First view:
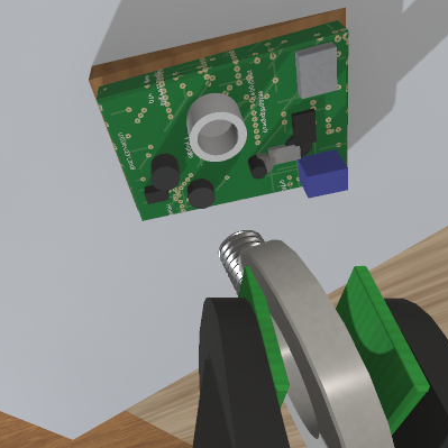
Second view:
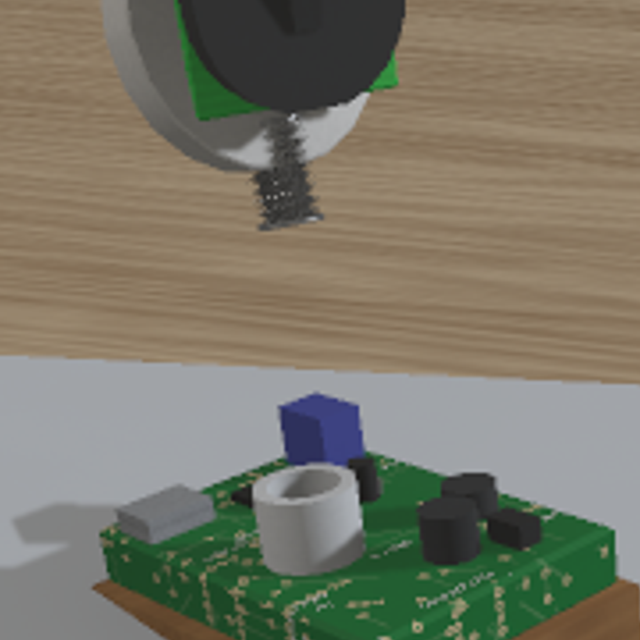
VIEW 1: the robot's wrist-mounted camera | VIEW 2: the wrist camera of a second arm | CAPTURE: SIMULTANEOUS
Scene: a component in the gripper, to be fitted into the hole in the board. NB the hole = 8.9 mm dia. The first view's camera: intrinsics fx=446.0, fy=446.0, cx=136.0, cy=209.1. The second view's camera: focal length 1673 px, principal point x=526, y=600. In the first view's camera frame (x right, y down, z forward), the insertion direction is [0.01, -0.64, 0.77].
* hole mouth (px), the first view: x=218, y=137
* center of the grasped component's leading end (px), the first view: x=239, y=246
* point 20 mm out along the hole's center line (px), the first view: x=232, y=193
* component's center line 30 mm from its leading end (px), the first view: x=333, y=418
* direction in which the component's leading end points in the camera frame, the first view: [-0.20, -0.62, 0.76]
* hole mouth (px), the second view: x=303, y=483
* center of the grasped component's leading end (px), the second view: x=291, y=225
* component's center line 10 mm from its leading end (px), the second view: x=271, y=133
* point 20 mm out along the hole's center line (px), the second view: x=278, y=320
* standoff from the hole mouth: 30.3 mm
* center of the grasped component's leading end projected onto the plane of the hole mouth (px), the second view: x=329, y=476
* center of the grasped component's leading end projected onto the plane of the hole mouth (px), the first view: x=216, y=150
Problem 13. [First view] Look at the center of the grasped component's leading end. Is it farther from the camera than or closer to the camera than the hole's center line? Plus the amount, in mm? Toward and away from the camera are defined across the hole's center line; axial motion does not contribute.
farther, 3.1 mm
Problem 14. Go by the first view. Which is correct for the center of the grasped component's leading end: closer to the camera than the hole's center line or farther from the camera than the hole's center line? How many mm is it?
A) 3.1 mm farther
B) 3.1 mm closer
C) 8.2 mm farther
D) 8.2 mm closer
A
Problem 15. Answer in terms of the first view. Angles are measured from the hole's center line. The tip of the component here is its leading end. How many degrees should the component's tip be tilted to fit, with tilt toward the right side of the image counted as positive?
11°
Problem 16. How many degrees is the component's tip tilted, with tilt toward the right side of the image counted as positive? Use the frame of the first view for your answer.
-11°
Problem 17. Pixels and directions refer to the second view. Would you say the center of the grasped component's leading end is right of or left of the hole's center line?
right
